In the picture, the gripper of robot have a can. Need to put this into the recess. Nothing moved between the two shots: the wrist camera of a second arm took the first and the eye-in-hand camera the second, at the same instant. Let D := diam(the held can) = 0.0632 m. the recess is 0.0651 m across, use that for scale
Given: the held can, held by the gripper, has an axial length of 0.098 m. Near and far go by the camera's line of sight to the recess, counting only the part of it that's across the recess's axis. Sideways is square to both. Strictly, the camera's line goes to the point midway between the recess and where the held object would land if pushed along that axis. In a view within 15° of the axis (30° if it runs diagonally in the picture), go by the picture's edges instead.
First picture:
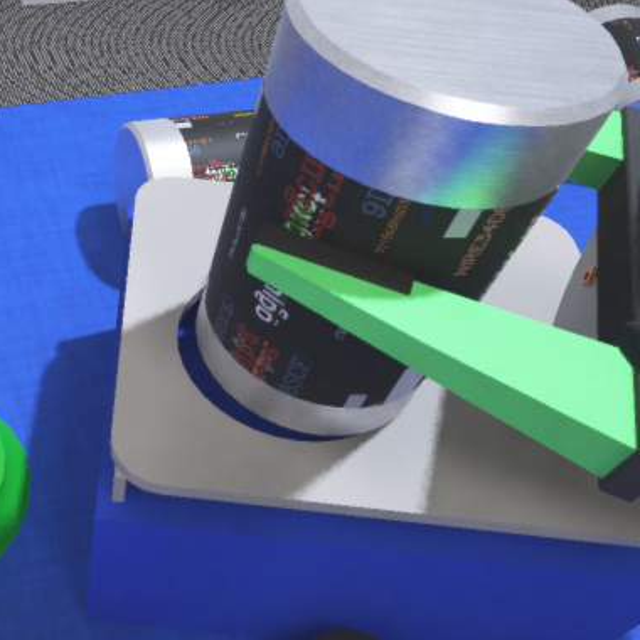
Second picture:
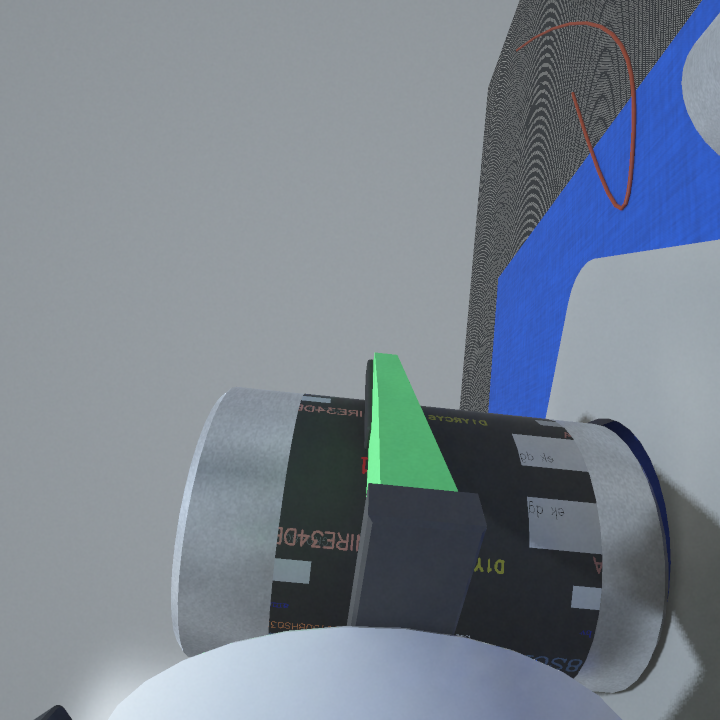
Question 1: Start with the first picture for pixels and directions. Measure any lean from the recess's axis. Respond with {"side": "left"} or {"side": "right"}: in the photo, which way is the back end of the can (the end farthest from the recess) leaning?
{"side": "right"}
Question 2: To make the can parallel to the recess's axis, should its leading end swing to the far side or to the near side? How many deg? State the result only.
near side, 1°
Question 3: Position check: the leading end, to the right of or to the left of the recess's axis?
right
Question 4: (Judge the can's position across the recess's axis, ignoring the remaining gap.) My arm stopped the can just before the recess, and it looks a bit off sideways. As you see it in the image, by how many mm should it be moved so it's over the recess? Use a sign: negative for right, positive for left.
+4 mm
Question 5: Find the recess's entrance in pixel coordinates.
(289, 346)
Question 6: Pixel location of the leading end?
(304, 344)
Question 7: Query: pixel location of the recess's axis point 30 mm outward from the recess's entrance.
(316, 270)
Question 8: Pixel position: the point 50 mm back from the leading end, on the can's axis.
(366, 211)
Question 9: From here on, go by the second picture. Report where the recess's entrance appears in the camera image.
(593, 540)
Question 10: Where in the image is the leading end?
(593, 547)
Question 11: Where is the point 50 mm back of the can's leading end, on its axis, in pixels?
(401, 529)
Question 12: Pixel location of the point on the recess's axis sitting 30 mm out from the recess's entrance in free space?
(481, 524)
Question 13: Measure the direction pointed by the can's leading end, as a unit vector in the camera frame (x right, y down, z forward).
[0.99, 0.11, 0.04]
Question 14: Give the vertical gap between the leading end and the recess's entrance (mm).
2 mm
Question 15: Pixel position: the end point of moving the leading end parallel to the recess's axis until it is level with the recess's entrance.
(599, 548)
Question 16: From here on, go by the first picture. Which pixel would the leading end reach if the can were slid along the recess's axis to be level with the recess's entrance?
(302, 348)
